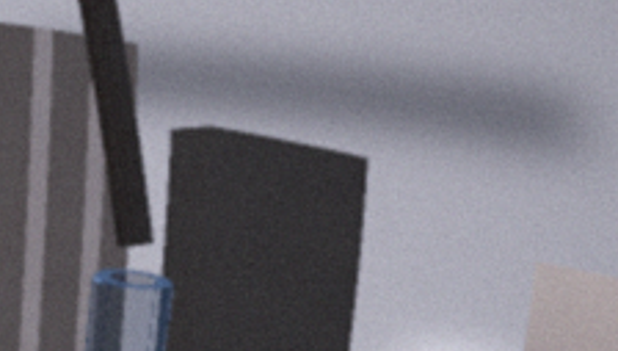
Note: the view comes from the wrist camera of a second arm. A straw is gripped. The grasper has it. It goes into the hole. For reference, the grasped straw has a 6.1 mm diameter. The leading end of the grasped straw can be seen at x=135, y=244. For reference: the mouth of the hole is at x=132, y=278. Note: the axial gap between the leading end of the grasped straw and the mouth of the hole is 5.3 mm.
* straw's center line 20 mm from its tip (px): x=117, y=119
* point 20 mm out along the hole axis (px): x=144, y=153
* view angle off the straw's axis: 84°
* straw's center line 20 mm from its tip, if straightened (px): x=146, y=119
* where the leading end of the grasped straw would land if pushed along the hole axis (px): x=132, y=276

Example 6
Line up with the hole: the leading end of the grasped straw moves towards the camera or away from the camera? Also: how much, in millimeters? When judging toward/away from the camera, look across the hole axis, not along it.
1 mm towards

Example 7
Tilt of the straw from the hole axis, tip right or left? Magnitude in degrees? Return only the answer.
13° right

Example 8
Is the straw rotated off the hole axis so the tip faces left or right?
right

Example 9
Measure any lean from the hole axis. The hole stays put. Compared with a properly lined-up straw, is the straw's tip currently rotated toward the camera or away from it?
The tip is rotated 4° toward the camera.

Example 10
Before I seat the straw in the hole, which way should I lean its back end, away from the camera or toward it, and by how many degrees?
Toward the camera, by 4 degrees.
